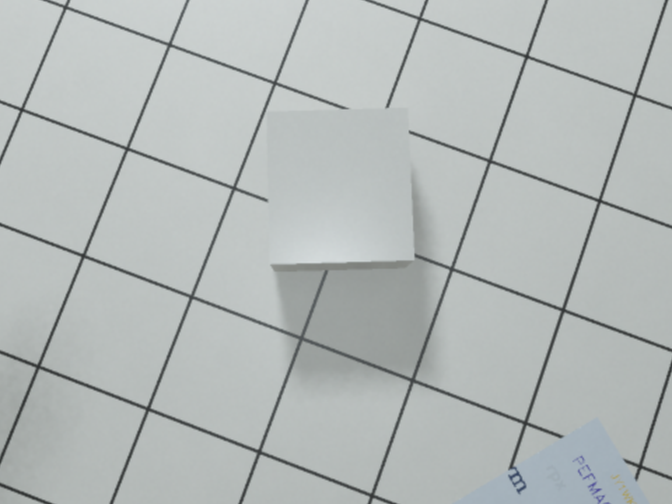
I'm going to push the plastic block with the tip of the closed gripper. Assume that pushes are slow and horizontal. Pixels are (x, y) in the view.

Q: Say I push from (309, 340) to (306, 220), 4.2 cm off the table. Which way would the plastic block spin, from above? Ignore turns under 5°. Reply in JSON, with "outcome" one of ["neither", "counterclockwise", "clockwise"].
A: {"outcome": "clockwise"}
